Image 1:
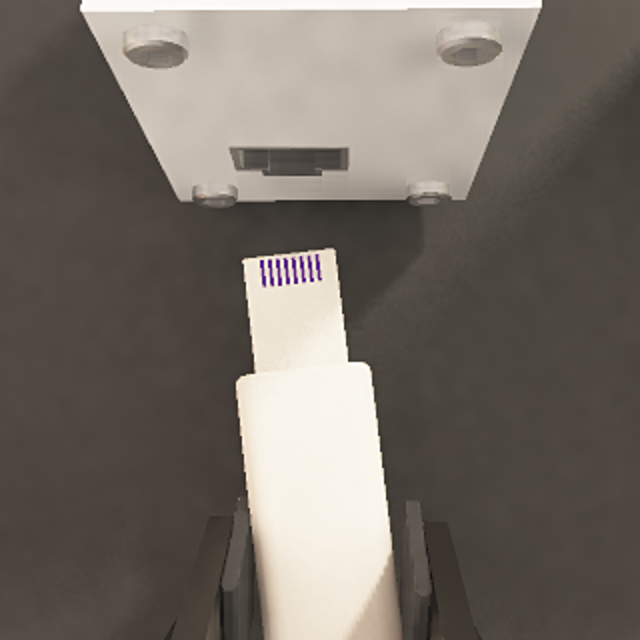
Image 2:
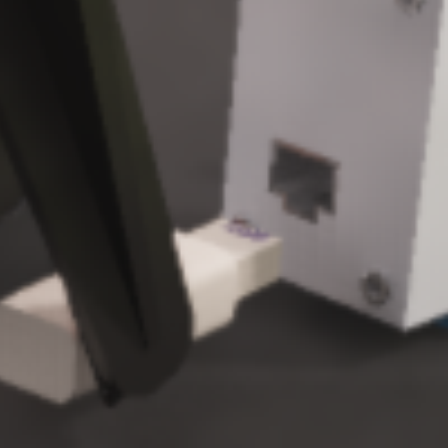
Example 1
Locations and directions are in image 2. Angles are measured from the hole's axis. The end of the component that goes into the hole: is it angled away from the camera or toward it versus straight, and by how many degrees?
Away from the camera, 6°
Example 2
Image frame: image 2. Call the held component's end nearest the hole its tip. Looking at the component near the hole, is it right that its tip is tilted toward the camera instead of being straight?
No
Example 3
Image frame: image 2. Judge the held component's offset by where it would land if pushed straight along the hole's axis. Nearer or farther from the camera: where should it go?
nearer
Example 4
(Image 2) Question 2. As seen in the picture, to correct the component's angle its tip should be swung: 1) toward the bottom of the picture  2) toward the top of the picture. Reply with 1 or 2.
1
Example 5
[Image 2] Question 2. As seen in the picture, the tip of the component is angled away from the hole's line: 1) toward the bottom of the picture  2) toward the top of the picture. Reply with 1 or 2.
2
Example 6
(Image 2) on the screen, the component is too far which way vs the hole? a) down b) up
a
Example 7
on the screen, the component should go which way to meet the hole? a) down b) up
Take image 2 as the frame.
b
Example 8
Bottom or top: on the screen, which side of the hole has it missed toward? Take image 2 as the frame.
bottom
